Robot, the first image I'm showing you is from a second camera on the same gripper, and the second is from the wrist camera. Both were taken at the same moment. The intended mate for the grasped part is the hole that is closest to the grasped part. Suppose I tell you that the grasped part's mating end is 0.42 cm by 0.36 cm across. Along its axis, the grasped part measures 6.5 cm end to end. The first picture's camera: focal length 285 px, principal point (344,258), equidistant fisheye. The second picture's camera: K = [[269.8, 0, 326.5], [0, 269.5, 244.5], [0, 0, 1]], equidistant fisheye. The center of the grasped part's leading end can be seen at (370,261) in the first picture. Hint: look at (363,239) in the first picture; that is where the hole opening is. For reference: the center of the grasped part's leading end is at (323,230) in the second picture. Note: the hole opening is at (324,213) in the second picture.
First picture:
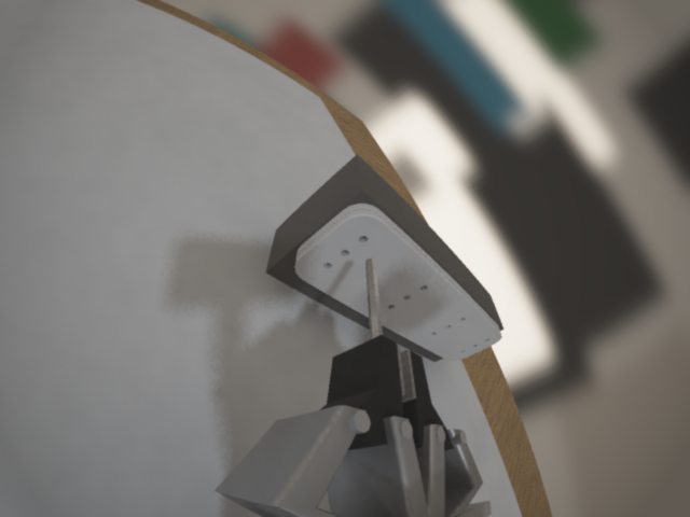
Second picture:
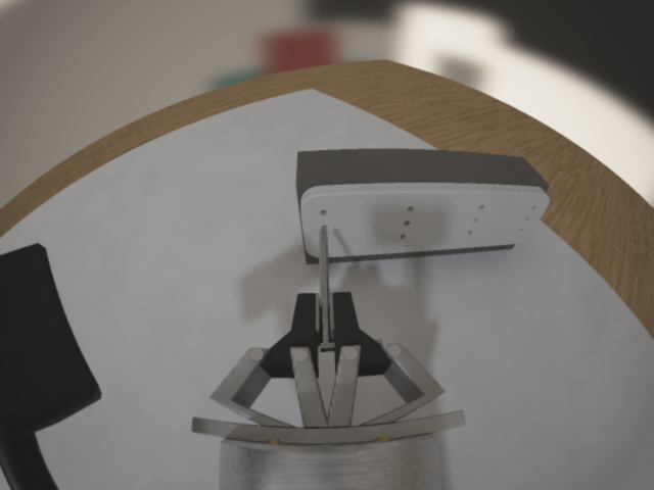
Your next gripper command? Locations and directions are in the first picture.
Shift the grasped part 1.9 mm left and 3.0 mm away from the camera. Then guide it straight in.
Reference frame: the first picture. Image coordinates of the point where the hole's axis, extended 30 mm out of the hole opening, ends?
(368,290)
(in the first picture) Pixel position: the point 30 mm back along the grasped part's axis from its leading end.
(375,322)
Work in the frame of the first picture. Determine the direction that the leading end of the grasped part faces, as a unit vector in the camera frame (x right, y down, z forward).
[0.00, -0.69, 0.73]
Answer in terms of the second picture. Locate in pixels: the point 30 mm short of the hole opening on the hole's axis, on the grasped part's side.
(327,253)
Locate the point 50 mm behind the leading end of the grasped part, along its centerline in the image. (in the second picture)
(325,317)
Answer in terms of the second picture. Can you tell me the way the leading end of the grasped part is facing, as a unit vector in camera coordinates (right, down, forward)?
[-0.02, -0.75, 0.66]
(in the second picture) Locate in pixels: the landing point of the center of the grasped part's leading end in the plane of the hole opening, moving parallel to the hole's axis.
(321,208)
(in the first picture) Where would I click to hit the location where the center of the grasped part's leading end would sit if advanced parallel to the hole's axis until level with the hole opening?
(366,234)
